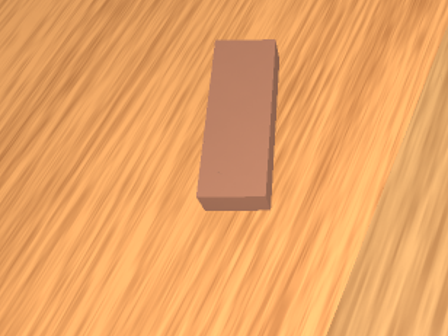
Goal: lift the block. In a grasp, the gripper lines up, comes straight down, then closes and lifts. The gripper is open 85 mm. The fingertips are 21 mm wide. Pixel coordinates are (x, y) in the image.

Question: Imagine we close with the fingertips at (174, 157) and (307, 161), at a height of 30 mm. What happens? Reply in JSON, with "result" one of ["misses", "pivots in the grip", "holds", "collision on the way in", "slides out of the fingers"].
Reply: {"result": "misses"}
